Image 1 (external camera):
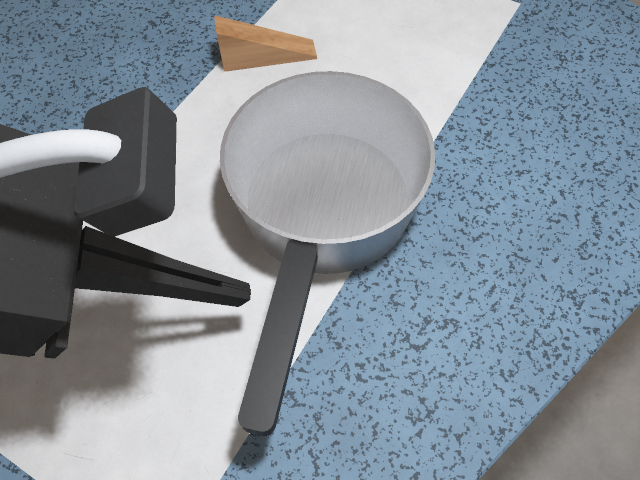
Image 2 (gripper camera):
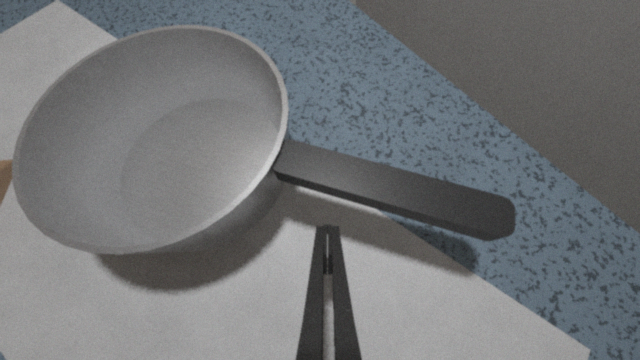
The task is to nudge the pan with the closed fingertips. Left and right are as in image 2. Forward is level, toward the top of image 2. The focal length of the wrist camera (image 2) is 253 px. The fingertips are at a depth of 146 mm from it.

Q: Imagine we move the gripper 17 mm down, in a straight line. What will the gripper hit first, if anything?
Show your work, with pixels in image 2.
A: Path of the gripper's tip: [327, 234] to [327, 239]
Height above the table: 46 mm to 29 mm
Nothing is in the way.
Answer: Nothing

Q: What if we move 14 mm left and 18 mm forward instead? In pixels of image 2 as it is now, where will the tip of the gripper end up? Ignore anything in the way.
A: [303, 204]

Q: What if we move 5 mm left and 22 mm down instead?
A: [319, 240]

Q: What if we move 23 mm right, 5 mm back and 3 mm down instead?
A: [366, 244]

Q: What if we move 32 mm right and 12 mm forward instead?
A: [380, 213]
